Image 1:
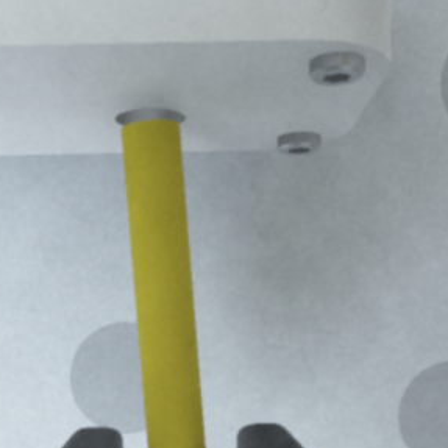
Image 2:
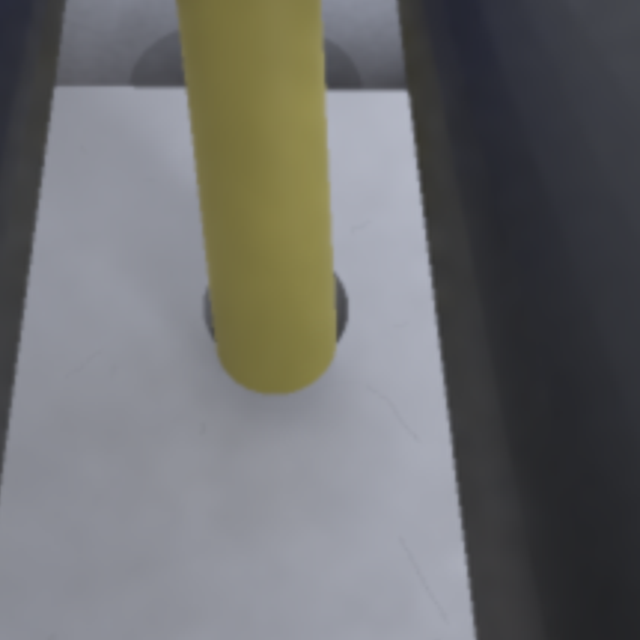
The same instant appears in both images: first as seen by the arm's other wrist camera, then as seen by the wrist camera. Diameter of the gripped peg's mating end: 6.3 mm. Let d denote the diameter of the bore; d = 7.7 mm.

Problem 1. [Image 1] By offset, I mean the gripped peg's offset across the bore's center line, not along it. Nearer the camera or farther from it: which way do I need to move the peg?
Farther from it.

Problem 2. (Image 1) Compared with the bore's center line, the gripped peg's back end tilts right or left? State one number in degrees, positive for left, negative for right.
-3

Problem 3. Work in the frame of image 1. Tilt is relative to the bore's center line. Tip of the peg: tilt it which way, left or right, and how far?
3° to the right
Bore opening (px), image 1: (150, 118)
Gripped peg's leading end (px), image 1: (150, 127)
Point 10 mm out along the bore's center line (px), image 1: (152, 212)
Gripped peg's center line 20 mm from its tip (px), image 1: (165, 318)
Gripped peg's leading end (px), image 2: (276, 341)
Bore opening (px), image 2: (276, 307)
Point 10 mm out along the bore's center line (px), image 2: (279, 201)
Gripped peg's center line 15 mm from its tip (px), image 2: (262, 171)
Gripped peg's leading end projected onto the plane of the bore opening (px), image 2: (275, 359)
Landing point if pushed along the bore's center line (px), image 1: (149, 110)
